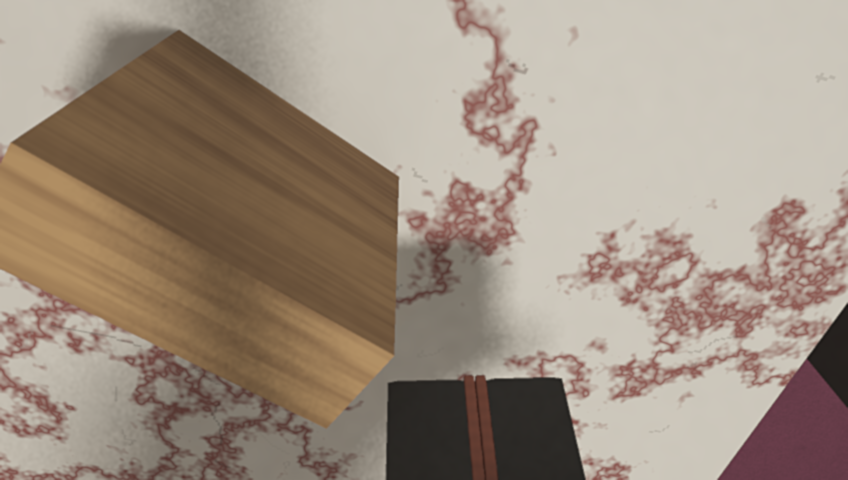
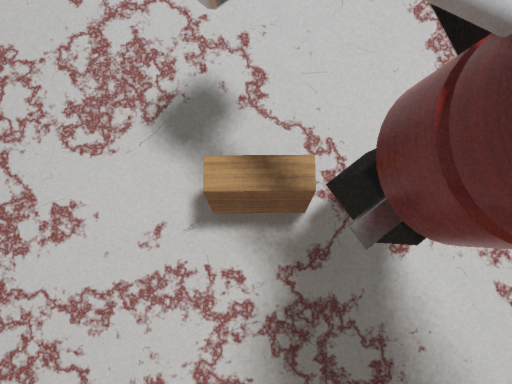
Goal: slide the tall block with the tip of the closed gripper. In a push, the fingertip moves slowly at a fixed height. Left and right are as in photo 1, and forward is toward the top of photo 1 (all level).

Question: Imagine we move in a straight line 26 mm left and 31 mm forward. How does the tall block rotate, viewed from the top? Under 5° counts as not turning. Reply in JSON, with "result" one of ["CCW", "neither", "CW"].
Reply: {"result": "CCW"}

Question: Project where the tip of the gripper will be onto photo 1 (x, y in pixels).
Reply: (324, 278)
